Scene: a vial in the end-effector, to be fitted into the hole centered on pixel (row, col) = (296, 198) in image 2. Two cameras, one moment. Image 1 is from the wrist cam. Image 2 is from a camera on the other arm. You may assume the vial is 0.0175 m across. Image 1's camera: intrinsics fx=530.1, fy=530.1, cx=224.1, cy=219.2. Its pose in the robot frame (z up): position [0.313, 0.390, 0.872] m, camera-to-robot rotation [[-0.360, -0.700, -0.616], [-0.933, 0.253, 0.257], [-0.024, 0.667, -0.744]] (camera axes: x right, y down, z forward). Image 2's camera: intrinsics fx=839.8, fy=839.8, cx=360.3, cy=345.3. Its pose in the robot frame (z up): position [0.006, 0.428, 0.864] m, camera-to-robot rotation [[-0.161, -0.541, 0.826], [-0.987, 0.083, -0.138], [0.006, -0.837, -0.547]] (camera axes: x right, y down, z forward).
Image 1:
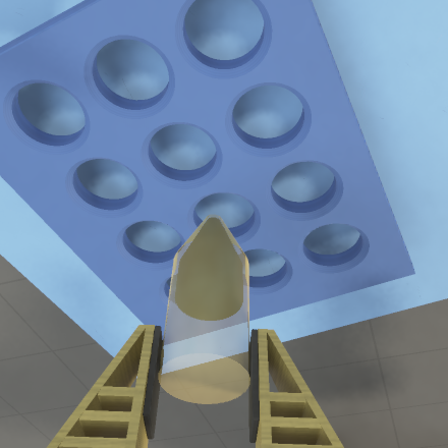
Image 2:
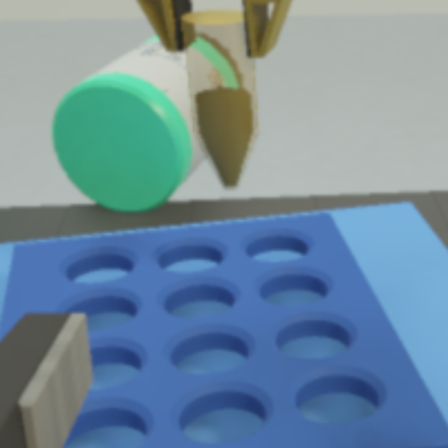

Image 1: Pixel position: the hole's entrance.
(181, 157)

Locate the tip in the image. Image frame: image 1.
(213, 220)

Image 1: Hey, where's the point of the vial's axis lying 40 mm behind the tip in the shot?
(205, 354)

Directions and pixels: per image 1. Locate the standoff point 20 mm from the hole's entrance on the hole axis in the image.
(175, 198)

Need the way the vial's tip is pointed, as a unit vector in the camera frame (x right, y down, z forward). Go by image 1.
[0.02, -0.66, 0.75]

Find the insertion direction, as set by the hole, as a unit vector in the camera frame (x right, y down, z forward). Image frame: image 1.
[0.02, -0.67, 0.74]

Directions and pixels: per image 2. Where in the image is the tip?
(230, 187)

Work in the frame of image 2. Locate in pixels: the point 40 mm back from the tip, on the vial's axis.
(218, 40)

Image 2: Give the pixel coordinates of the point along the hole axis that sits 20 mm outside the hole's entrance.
(191, 236)

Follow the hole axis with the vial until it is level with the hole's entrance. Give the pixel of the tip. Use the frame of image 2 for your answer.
(239, 293)

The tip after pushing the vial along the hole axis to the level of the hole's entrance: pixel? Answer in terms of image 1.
(218, 145)
